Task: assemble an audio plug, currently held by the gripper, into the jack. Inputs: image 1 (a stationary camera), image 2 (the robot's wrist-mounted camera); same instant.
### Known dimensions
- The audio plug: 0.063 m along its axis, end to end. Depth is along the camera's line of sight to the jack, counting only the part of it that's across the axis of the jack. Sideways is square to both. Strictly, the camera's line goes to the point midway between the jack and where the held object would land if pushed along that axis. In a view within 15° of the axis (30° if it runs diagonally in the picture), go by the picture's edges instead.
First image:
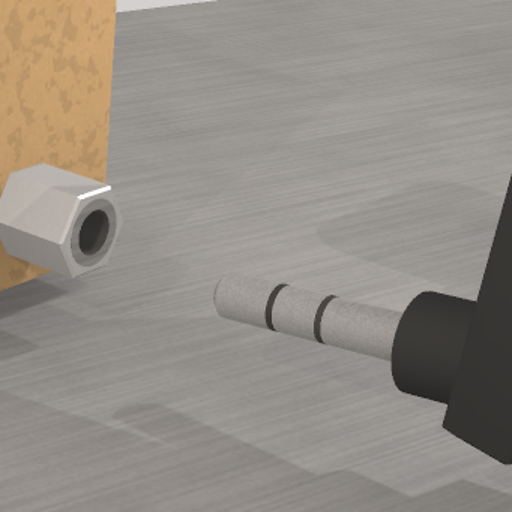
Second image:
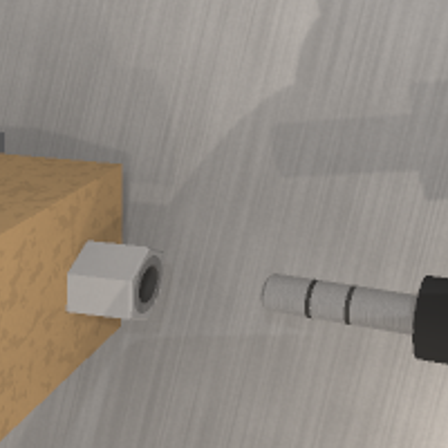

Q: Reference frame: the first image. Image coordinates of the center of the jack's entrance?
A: (93, 232)

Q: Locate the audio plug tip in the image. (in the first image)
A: (223, 293)

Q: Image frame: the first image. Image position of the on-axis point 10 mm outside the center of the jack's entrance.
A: (149, 252)

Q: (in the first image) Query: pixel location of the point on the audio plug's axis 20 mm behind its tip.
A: (350, 325)

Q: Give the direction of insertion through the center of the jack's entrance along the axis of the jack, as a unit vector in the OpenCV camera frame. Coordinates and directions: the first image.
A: [-0.79, -0.33, 0.52]

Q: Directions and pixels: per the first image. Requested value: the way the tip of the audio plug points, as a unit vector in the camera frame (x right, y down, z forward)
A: [-0.80, -0.25, 0.55]

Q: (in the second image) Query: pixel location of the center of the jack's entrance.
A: (148, 284)

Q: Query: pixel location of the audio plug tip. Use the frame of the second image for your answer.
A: (266, 291)

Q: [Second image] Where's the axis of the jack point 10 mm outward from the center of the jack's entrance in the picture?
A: (197, 289)

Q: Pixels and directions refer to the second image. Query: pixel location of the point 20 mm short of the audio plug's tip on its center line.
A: (368, 307)

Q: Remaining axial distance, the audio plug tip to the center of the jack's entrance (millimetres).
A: 22.7 mm

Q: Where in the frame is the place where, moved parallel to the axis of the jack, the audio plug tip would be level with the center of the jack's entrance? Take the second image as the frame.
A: (154, 278)

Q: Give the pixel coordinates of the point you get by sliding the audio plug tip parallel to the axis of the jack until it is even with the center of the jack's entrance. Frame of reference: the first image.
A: (93, 246)

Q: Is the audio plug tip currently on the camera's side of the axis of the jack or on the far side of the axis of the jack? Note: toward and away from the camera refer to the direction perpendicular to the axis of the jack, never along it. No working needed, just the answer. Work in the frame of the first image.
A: Far side

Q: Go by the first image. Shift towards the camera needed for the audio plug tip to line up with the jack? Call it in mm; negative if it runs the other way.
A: 1.0

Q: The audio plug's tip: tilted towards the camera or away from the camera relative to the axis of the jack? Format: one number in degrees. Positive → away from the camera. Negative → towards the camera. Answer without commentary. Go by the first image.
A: 2

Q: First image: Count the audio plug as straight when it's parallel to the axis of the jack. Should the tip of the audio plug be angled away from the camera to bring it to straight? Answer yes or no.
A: no

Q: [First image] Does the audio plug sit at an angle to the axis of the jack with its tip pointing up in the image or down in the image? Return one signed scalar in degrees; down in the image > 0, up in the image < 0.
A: 5

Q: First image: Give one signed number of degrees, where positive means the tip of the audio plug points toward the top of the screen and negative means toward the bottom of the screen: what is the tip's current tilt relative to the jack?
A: -5
